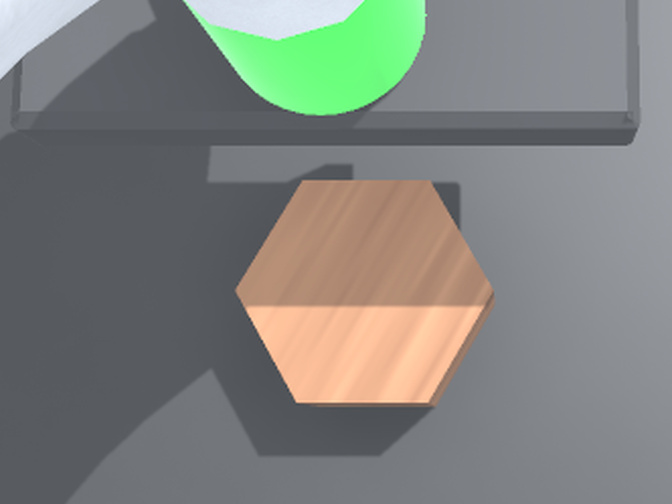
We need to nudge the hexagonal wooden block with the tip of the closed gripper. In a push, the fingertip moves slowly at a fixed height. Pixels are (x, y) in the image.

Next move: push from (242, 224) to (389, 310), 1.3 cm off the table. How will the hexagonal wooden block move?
It slides along with almost no turn.
